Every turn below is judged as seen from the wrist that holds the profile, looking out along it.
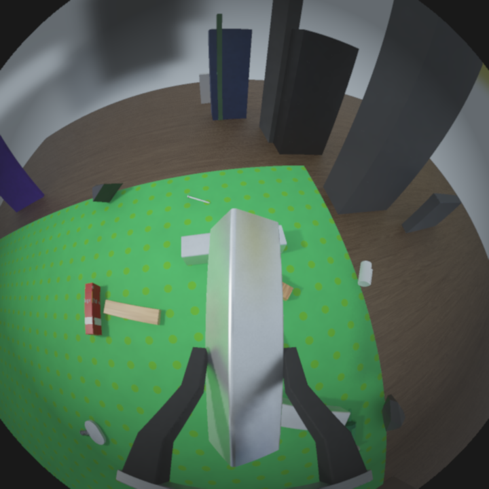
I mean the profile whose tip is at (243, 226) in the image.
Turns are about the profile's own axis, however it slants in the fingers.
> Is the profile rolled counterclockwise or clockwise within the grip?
Clockwise
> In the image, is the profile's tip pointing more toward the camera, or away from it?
Away
